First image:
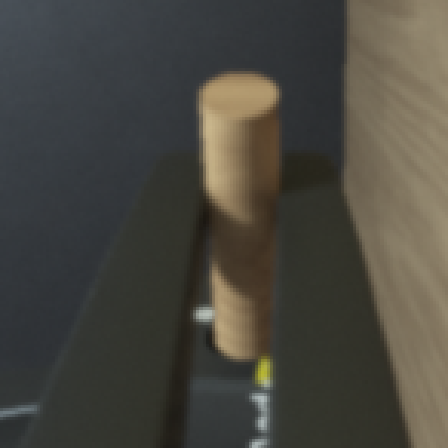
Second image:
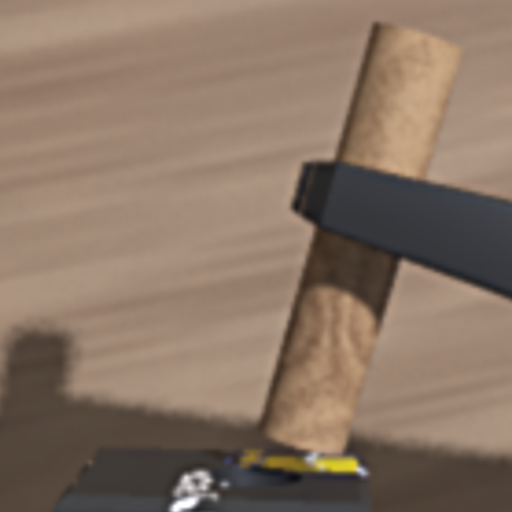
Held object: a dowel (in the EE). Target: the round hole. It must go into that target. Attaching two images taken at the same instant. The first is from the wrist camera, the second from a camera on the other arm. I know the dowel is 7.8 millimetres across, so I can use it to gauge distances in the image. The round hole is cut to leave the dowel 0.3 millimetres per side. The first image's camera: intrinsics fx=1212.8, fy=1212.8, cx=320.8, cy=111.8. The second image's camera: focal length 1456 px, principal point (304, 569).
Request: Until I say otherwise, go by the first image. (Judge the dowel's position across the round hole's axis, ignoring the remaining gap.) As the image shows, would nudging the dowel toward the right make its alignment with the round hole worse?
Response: Yes
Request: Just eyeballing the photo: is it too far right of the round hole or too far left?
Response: It's too far right.
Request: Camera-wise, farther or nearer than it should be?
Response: Nearer
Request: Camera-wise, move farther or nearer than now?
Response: Farther
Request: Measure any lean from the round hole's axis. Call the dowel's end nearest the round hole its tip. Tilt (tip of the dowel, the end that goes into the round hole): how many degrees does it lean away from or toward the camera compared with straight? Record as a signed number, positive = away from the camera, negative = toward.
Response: 15°
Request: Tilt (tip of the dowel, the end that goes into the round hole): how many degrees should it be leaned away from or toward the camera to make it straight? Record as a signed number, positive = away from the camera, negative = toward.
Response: -15°
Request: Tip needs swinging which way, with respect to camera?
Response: Toward the camera.
